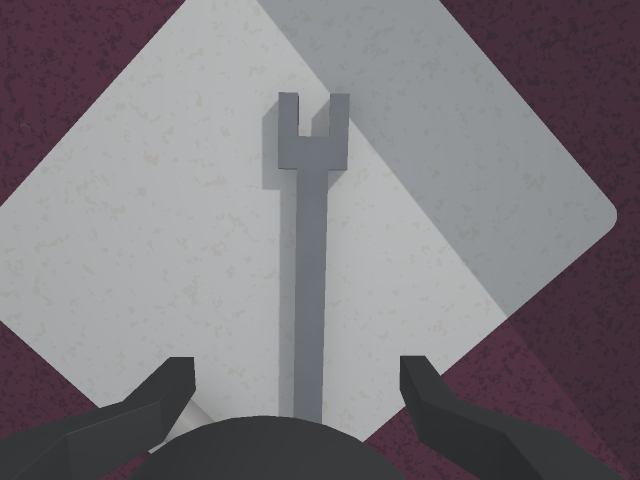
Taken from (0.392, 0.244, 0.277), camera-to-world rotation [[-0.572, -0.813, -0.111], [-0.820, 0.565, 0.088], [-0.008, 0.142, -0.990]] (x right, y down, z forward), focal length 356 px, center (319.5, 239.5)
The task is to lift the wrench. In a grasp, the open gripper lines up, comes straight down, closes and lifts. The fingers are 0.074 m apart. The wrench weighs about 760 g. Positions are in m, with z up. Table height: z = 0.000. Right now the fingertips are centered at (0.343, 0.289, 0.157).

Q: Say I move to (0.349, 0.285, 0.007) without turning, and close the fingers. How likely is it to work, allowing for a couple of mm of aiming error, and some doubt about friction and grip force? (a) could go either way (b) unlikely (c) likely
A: c

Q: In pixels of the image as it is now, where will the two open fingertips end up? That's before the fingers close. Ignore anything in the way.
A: (263, 265) and (358, 264)

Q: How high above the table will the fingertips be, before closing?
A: 0.007 m

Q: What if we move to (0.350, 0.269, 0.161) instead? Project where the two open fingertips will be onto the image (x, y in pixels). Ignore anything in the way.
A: (224, 334) and (440, 332)

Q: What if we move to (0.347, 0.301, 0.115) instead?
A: (201, 336) and (355, 335)

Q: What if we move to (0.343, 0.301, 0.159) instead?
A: (167, 394) and (374, 393)

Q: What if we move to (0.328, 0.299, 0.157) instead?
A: (198, 419) and (399, 418)
